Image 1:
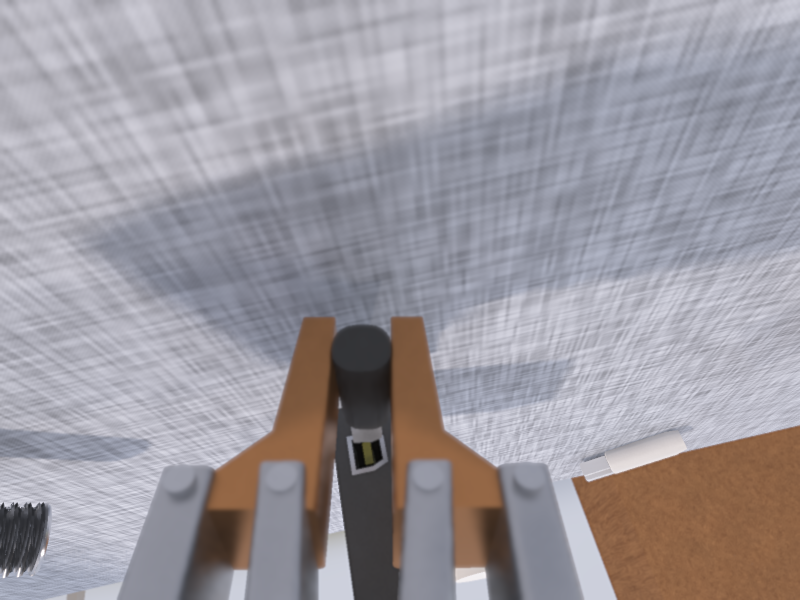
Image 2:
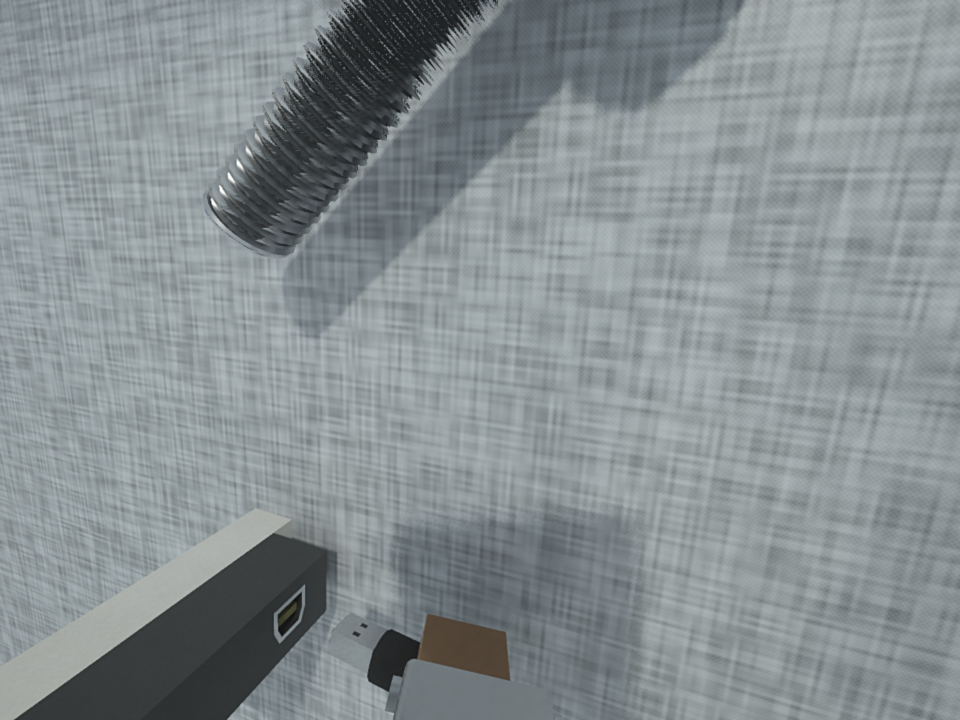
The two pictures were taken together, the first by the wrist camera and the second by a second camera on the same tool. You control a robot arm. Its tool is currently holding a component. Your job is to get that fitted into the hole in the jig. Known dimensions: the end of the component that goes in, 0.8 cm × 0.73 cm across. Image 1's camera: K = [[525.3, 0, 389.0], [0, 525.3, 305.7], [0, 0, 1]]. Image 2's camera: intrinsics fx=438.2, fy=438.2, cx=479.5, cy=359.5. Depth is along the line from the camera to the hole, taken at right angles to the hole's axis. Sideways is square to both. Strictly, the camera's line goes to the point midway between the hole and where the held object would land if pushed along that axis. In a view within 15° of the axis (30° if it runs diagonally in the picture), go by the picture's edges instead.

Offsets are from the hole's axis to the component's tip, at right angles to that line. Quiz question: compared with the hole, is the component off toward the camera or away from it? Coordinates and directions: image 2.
Away from it
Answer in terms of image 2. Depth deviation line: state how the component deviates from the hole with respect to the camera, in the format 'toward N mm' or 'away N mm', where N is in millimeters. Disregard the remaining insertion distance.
away 3 mm
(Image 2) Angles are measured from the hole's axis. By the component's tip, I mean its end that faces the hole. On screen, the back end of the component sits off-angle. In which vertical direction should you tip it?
Up
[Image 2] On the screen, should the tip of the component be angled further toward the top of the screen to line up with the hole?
No
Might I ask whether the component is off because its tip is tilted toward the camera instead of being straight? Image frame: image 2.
Yes
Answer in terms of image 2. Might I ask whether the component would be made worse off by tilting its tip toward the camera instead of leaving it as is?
Yes
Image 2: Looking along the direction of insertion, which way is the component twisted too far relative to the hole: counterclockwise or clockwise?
clockwise
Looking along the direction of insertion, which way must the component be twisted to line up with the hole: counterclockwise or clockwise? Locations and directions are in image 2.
counterclockwise
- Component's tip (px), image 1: (367, 427)
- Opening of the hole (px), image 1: (367, 451)
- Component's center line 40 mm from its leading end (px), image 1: (362, 356)
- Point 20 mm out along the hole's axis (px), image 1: (358, 427)
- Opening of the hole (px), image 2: (290, 615)
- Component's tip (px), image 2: (338, 633)
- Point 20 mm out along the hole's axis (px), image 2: (356, 641)
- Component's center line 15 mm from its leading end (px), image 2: (389, 659)
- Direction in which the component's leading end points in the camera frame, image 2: [-0.93, -0.24, 0.28]
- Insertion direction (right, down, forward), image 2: [-0.94, -0.15, 0.30]
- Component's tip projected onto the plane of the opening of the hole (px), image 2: (295, 616)
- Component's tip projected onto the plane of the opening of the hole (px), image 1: (373, 443)
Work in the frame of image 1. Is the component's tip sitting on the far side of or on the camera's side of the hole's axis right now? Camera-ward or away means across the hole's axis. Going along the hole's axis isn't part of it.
Far side
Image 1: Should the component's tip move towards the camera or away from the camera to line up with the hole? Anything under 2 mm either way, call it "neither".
neither
